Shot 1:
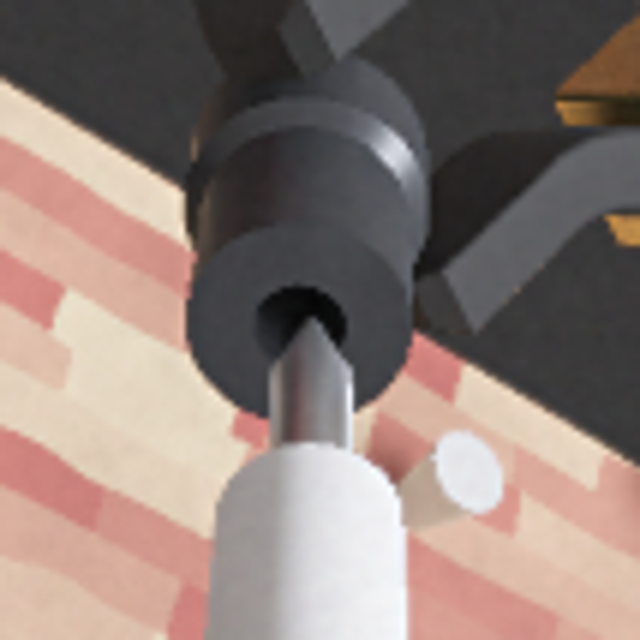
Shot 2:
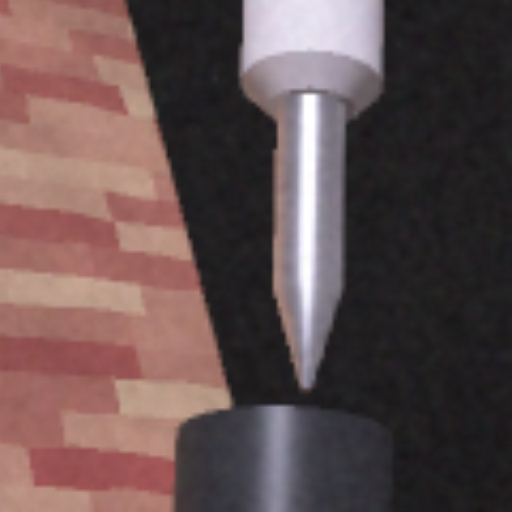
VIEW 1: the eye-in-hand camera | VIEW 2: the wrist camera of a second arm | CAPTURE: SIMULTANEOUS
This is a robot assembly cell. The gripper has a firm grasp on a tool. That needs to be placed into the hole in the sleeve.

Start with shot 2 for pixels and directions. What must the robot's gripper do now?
Move the tool 1.4 mm left and 1.8 mm to the far side. Then guide it straight in.
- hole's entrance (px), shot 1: (299, 327)
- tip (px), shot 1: (312, 322)
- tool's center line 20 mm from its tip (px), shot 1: (309, 484)
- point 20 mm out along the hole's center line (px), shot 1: (289, 485)
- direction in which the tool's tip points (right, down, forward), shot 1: [-0.05, -0.52, 0.85]
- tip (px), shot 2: (306, 389)
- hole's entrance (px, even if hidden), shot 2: (285, 436)
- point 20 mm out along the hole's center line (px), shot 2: (292, 183)
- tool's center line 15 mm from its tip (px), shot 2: (309, 196)
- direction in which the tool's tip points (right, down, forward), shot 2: [-0.01, 0.97, -0.23]
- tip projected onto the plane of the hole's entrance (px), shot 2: (305, 430)
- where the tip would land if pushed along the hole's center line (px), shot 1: (313, 301)
